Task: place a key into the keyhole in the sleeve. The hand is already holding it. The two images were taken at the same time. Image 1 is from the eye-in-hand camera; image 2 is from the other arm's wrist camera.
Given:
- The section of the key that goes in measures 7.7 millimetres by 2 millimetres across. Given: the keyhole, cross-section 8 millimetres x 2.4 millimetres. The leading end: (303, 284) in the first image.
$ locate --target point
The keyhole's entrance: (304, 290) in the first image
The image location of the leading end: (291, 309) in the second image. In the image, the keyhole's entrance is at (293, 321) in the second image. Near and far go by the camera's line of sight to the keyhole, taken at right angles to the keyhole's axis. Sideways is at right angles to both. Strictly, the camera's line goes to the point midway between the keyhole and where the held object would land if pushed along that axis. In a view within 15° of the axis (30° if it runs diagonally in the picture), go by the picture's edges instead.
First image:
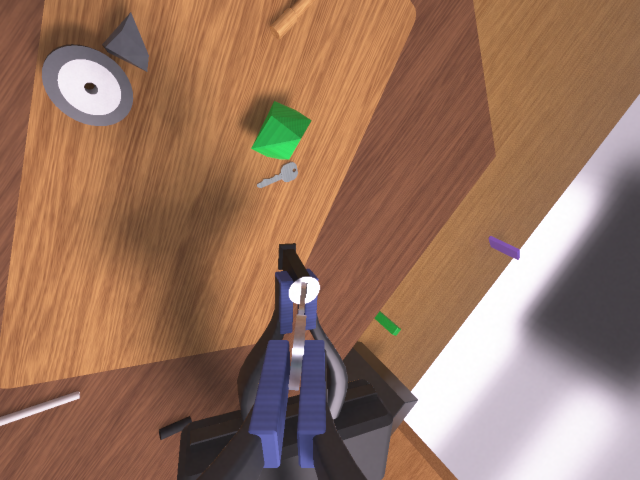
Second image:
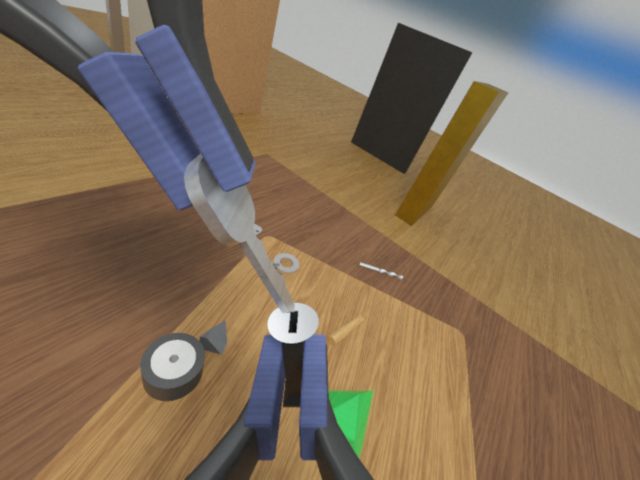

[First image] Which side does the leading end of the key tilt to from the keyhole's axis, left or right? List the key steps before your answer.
Leading end at (303, 284)
30 mm back along its center line: (299, 335)
If it were straight, that would be at (330, 334)
The difference has a component of 28.1 px left
At about 3.1 px/mm, that's 28.1 / 3.1 = 9.1 mm
Its tail end leans asin(9.1 / 30) = 18° that way, so its leading end points right
Final answer: right

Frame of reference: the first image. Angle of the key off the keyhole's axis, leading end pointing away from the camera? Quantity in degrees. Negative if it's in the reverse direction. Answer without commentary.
10

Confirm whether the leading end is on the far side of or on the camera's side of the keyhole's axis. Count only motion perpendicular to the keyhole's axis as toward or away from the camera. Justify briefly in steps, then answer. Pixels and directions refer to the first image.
The first image: leading end at (303, 284), keyhole at (304, 290)
The second image: leading end at (291, 309), keyhole at (293, 321)
Let g be the gap along the axis, d the offset away from the first image's camera, and s the offset to the right in the first image
s ≈ 1.0 mm
In the first image it looks -2.3 mm out along the axis: 0.64 g + 0.77 d = -2.3
In the second image it looks 3.4 mm out along the axis: 0.65 g - 0.72 d + 0.25 s = 3.4
Solving: g = 0.8 mm, d = -3.7 mm
Final answer: camera's side

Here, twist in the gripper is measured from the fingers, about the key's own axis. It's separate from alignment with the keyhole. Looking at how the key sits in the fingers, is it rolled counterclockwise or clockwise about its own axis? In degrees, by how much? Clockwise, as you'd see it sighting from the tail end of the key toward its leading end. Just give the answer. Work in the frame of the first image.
clockwise, 7°

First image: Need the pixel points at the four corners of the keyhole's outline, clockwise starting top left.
(302, 283), (307, 282), (306, 298), (301, 298)

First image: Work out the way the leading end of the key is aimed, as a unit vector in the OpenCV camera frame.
[0.00, -0.41, 0.91]

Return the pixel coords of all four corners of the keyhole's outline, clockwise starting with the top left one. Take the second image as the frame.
(290, 310), (298, 310), (296, 333), (287, 333)

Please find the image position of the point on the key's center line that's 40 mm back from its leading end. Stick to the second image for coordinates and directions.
(216, 182)

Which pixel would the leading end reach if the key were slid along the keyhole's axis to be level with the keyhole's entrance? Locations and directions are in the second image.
(291, 311)

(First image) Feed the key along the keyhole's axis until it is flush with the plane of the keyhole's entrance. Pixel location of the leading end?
(303, 283)

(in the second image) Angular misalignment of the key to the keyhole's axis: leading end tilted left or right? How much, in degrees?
right, 20°
